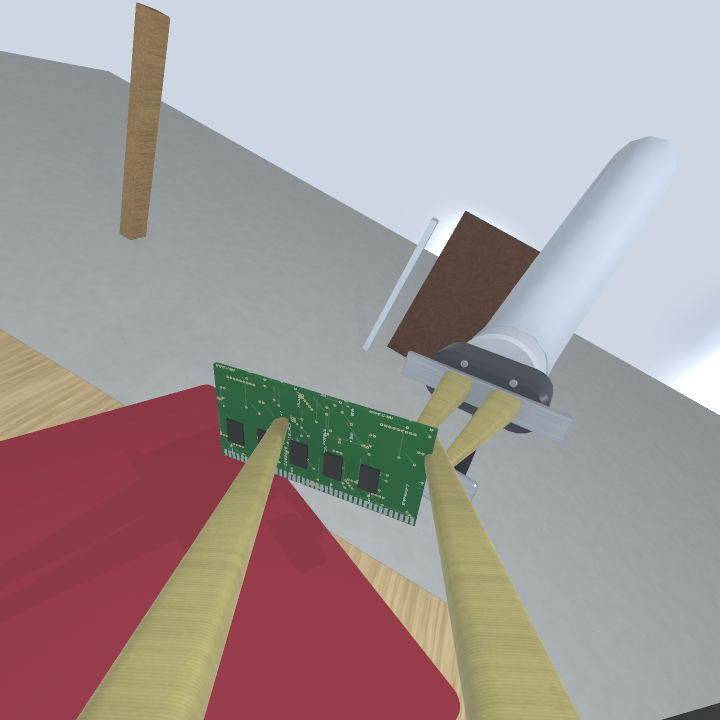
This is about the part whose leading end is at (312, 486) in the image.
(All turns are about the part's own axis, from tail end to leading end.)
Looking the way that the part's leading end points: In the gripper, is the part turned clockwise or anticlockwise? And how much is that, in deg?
Clockwise, 19°

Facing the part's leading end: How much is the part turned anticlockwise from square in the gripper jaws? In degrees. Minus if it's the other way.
19

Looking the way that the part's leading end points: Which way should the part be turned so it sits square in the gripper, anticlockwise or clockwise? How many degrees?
Anticlockwise, 19°

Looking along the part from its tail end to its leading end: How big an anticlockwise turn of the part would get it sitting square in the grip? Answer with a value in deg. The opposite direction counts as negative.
19
